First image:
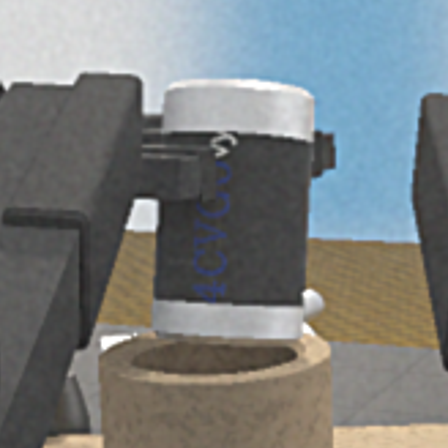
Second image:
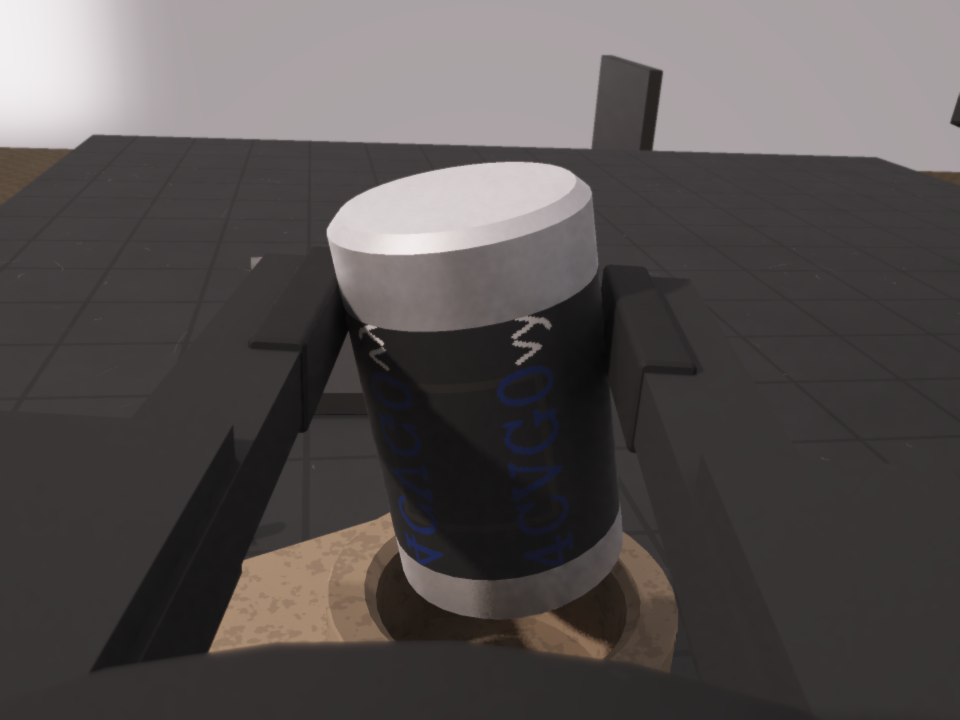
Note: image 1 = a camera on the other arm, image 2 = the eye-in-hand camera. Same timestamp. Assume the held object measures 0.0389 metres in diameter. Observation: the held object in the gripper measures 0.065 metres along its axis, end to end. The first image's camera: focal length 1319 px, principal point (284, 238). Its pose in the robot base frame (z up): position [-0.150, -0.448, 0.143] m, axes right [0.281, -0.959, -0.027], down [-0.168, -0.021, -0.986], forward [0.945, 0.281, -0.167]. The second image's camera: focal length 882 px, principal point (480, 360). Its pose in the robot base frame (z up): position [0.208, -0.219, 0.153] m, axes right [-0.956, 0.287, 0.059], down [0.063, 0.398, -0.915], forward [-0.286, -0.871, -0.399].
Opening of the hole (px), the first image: (214, 350)
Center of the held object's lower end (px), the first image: (226, 340)
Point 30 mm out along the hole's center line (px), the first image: (210, 236)
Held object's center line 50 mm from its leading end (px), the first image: (236, 145)
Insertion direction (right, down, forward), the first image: [0.03, 0.99, 0.17]
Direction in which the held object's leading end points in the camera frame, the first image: [-0.05, 1.00, -0.02]
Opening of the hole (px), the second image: (502, 584)
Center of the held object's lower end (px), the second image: (512, 549)
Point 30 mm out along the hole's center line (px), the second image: (515, 431)
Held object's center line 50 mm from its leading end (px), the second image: (471, 287)
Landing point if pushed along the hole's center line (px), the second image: (511, 567)
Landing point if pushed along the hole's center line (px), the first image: (227, 354)

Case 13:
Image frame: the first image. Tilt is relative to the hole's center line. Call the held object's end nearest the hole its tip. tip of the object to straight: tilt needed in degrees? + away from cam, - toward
+11°

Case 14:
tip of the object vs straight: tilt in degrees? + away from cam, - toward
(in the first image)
-11°

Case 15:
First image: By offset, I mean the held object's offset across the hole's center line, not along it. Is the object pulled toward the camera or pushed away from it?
pulled

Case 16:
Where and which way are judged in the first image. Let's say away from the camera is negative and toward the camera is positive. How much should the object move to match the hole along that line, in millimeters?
-4.4 mm

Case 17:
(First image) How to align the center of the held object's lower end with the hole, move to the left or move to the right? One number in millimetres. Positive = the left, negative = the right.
3.1

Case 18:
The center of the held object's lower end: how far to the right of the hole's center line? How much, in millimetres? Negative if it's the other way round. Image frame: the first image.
3.1

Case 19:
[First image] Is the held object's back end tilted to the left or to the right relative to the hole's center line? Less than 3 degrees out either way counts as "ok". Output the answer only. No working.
Right

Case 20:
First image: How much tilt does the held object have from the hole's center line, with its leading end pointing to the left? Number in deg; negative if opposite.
5
